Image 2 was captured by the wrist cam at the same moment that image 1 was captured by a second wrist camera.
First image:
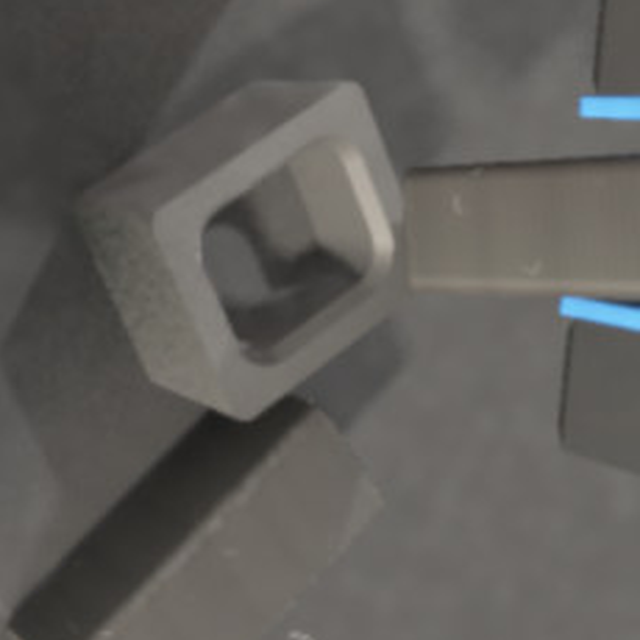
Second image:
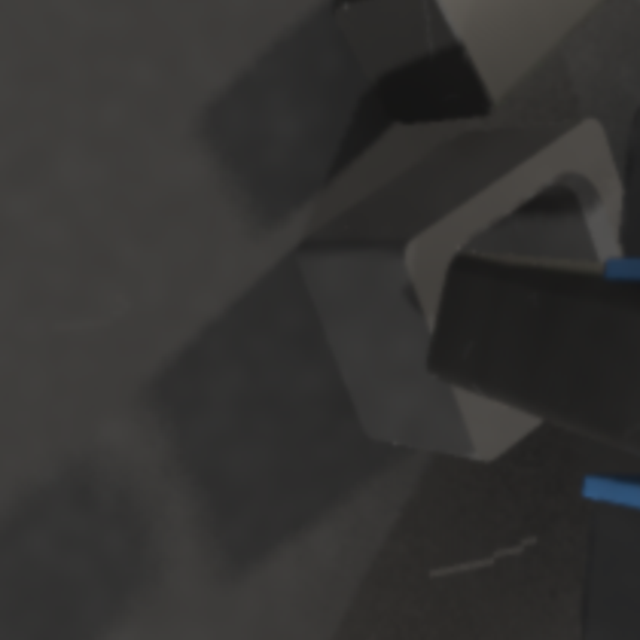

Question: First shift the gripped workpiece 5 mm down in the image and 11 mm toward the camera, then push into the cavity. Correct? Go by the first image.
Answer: No. Swing the gripped workpiece's back end 10° down in the image and 12° toward the camera, pivoting on its tip. Turn it 32° counterclockwise, as seen from its back end. Then make that move, and push it straight in.
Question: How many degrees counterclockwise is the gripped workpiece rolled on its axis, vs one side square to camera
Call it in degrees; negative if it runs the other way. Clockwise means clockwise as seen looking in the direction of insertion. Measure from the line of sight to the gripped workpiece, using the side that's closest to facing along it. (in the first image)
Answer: 0
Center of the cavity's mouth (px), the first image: [299, 250]
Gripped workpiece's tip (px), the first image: [446, 229]
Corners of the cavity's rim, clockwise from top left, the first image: [196, 232], [341, 132], [393, 266], [256, 369]
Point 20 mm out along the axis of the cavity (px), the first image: [493, 289]
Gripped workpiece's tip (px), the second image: [514, 320]
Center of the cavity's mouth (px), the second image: [540, 289]
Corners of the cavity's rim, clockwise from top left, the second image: [445, 266], [581, 170], [628, 310], [498, 409]
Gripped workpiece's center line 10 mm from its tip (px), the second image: [607, 346]
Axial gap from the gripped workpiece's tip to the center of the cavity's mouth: 6 mm
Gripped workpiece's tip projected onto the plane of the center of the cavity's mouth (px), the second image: [450, 316]
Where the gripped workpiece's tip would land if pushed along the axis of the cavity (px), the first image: [389, 221]
